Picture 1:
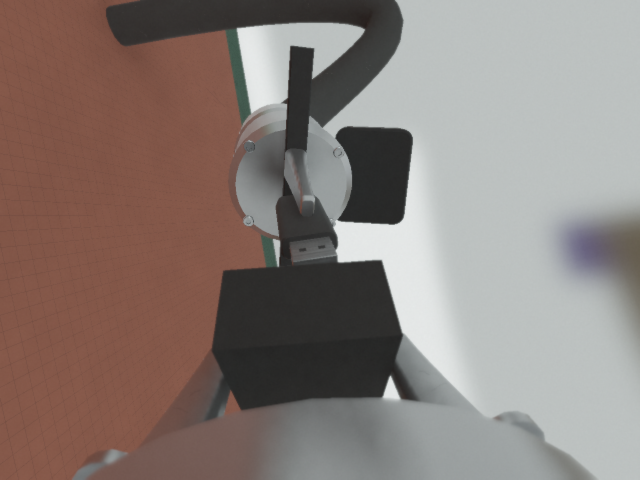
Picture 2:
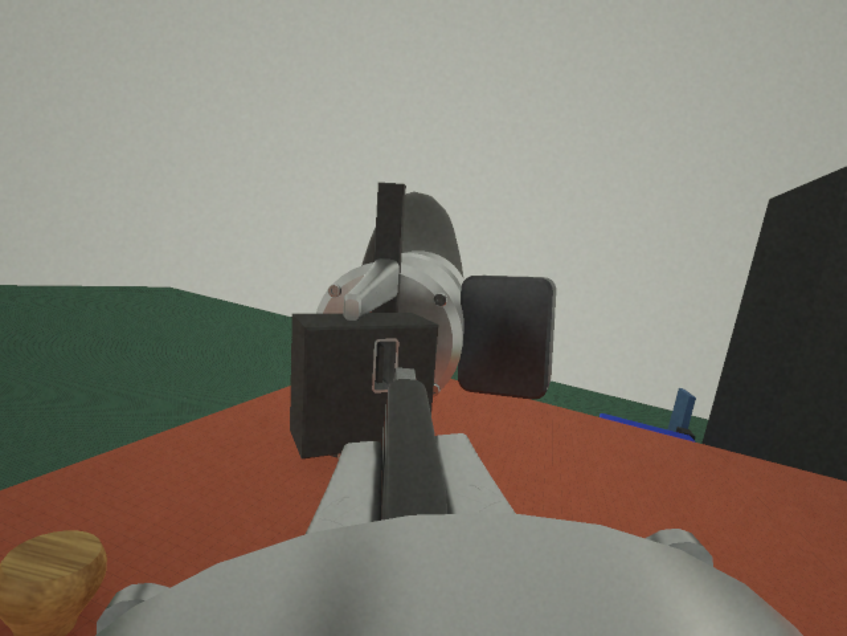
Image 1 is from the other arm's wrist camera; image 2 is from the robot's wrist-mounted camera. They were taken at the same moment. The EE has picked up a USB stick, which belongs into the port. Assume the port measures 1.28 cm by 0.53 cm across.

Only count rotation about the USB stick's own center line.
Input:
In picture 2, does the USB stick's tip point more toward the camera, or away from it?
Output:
away

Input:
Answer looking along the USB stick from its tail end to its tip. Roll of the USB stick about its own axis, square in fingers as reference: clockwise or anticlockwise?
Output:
clockwise

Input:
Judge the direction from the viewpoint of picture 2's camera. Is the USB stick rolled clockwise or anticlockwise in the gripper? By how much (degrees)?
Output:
10.4° clockwise
